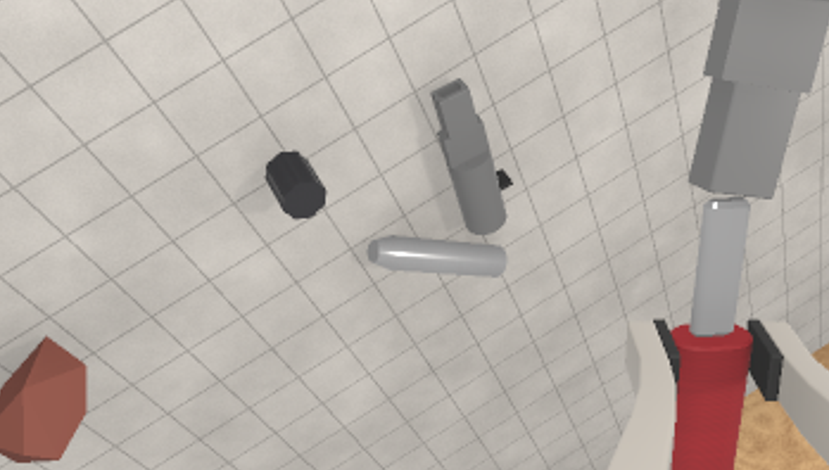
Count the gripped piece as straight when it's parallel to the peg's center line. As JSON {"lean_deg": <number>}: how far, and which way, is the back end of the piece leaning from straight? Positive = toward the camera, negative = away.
{"lean_deg": -9}
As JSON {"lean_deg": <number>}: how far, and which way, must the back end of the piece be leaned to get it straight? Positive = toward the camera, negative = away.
{"lean_deg": 9}
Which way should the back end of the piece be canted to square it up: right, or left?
It should be canted left.
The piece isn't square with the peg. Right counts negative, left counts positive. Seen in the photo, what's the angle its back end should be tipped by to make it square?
7°
